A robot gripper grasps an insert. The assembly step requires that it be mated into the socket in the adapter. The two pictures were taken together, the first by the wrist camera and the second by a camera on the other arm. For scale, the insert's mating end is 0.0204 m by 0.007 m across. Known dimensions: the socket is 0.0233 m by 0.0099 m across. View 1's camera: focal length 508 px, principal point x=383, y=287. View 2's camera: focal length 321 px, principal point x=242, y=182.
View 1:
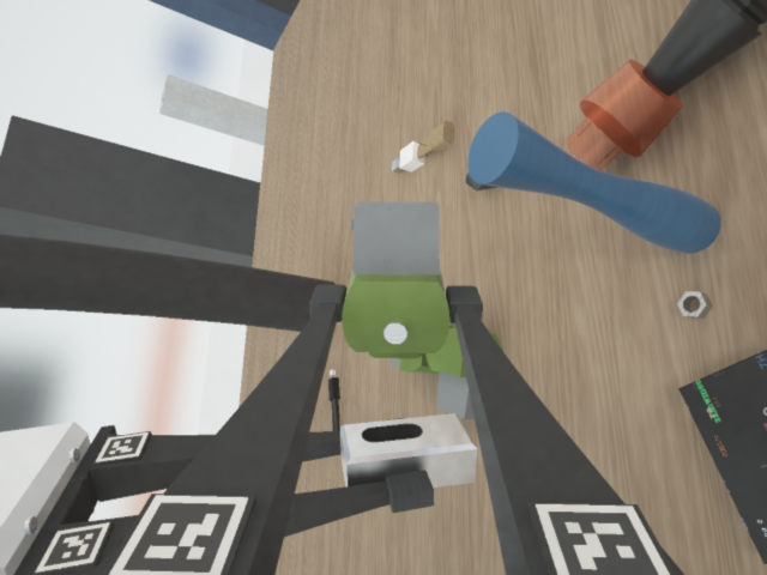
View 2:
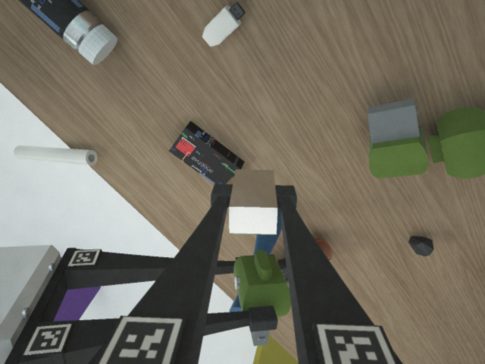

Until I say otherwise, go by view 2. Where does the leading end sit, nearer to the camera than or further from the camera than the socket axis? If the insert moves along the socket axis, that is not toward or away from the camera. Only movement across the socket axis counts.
further

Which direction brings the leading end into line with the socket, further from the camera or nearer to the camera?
nearer

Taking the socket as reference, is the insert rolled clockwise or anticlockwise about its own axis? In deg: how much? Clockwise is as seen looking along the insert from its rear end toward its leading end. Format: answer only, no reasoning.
clockwise, 12°

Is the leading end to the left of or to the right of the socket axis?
right

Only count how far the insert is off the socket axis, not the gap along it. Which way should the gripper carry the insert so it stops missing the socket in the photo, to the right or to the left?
It should carry it to the left.

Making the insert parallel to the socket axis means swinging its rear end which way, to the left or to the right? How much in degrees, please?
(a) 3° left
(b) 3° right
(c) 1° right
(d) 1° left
b
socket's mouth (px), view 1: x=392, y=432
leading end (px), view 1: x=395, y=353
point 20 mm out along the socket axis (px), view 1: x=392, y=385
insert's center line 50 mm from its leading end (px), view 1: x=396, y=219
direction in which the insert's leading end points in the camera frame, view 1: [0.00, 0.93, 0.37]
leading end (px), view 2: x=263, y=259
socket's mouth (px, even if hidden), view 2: x=256, y=216
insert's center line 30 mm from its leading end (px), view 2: x=259, y=299
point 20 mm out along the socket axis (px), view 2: x=255, y=247
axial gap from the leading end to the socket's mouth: 30.1 mm
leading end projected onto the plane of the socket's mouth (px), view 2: x=264, y=215
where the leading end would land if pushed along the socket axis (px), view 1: x=395, y=425
